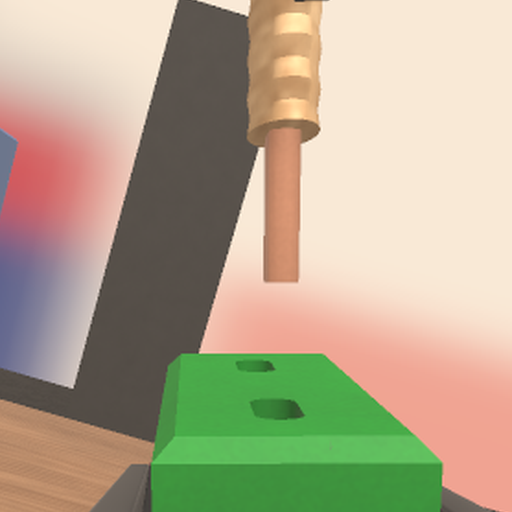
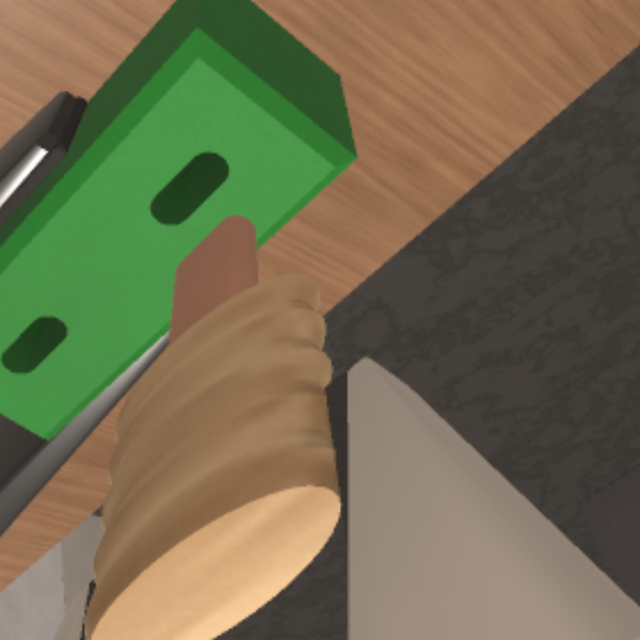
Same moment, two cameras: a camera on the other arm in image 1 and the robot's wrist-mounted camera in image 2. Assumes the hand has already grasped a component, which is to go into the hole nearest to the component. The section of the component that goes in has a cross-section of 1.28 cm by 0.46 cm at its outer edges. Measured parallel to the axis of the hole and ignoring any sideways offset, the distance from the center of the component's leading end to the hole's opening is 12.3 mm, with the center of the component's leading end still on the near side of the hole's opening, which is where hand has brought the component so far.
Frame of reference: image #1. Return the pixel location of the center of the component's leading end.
(280, 282)
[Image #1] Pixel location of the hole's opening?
(254, 365)
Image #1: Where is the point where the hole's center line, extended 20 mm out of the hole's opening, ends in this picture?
(256, 230)
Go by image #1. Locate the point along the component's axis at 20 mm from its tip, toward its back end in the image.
(282, 144)
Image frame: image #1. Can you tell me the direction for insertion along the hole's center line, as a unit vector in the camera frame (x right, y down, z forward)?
[0.01, 0.97, 0.22]
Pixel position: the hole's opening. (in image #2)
(189, 189)
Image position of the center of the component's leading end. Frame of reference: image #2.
(215, 250)
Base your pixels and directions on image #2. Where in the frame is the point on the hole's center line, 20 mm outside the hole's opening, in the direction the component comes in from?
(177, 280)
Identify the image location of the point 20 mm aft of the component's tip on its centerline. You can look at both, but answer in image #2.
(212, 360)
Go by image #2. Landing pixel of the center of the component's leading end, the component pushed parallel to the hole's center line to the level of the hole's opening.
(218, 197)
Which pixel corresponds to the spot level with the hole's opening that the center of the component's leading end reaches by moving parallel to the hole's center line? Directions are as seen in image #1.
(279, 364)
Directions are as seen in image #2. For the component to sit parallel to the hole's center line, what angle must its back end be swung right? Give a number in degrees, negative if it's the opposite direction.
-1
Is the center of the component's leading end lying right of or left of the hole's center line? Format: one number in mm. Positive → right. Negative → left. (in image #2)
4.1
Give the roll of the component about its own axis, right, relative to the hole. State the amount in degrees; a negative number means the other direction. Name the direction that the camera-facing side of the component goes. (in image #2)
0
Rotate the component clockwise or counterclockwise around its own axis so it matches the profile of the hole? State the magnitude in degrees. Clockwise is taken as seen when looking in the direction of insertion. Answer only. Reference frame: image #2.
0°
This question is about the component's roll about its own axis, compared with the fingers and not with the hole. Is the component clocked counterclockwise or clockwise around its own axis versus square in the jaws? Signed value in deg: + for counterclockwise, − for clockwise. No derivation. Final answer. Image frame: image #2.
0
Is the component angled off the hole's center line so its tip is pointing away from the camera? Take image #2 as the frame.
Yes
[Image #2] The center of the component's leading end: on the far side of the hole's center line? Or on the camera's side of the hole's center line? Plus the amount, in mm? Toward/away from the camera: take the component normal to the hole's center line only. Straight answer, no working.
0.8 mm to the far side
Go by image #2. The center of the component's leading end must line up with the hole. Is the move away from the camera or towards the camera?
Towards
